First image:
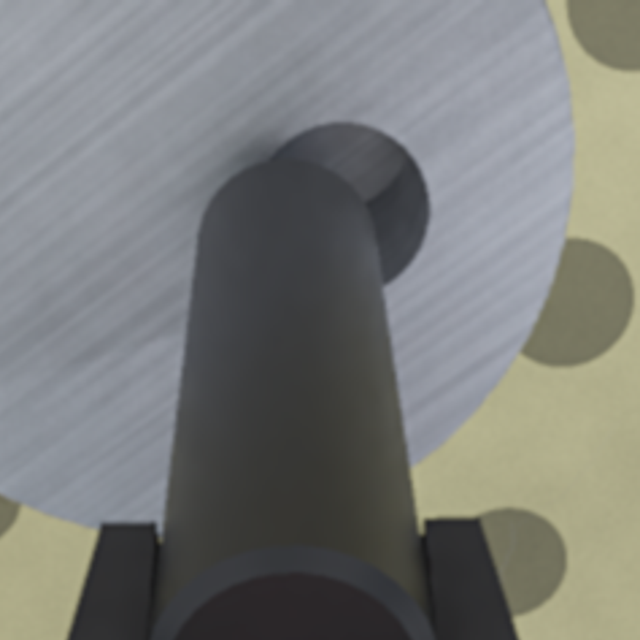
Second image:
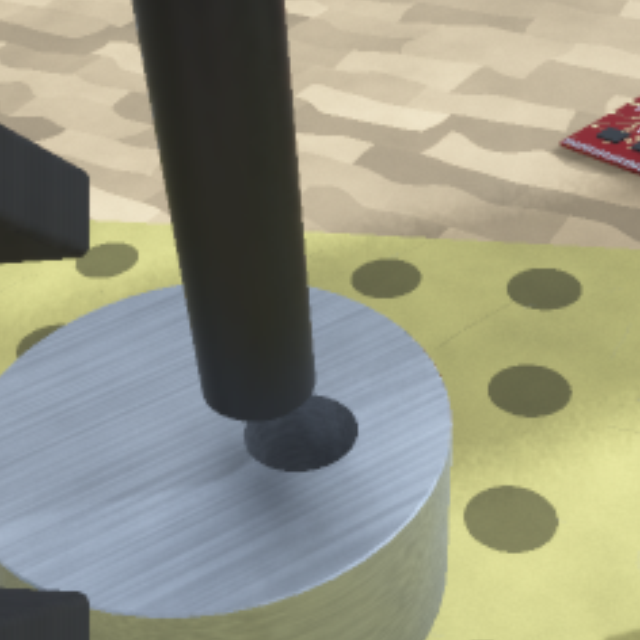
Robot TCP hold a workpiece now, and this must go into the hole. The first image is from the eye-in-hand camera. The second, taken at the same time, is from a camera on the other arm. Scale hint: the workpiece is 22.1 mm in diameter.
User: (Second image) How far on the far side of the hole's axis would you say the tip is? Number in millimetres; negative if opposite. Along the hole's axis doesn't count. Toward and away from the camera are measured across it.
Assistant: +1
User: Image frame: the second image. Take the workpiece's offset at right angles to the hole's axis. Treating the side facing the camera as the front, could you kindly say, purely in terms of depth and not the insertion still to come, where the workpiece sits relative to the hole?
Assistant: Behind it
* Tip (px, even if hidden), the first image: (286, 245)
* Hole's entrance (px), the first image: (341, 212)
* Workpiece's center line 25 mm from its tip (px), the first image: (287, 316)
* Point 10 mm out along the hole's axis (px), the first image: (343, 236)
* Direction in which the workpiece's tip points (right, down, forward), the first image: [0.00, -0.51, 0.86]
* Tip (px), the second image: (259, 388)
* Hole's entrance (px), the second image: (300, 431)
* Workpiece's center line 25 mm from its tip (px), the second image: (245, 280)
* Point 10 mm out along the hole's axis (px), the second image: (296, 393)
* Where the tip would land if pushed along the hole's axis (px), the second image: (265, 433)
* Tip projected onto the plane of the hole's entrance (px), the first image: (286, 216)
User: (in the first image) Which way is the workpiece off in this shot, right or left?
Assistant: It's off to the left.
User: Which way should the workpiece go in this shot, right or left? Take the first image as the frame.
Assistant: It should go right.
